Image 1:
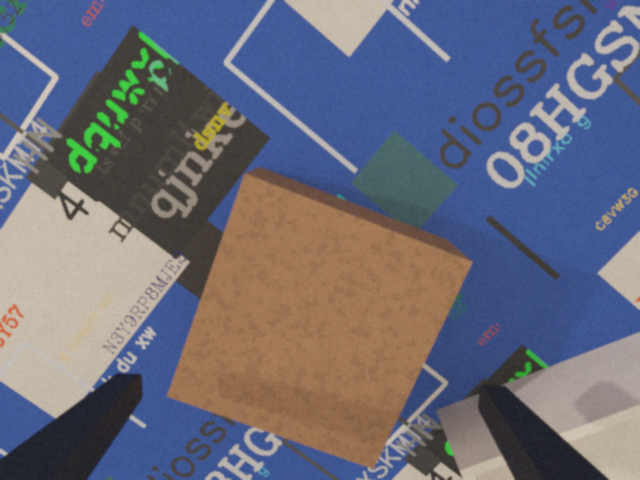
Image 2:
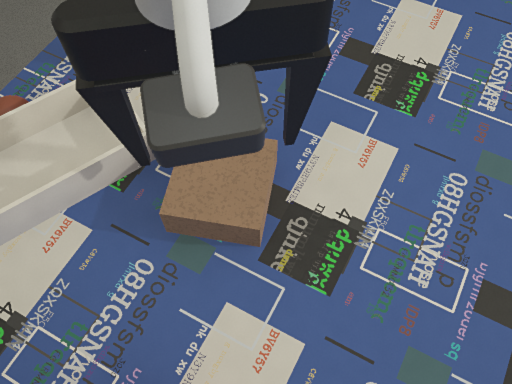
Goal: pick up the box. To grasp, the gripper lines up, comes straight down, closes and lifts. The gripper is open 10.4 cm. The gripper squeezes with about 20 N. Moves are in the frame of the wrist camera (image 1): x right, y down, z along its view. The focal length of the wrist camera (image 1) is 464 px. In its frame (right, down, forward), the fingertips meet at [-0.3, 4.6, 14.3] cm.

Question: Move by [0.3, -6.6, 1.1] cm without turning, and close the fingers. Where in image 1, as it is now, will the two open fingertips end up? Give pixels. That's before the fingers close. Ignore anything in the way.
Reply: [164, 177] and [478, 185]

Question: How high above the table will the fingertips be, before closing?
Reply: 2.1 cm

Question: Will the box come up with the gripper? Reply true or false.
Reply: false
